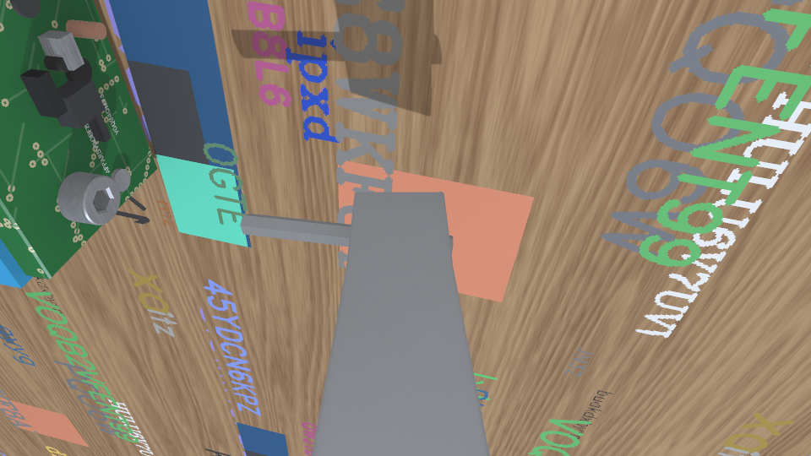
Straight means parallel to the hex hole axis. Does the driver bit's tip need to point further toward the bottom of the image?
No

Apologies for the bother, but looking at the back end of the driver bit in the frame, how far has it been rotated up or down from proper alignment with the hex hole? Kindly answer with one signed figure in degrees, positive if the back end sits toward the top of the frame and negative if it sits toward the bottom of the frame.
+2°

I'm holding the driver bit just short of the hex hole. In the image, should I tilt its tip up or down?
Up

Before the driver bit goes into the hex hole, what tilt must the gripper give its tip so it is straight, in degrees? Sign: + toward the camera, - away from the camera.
+3°

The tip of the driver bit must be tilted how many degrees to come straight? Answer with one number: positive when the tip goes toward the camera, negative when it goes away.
+3°
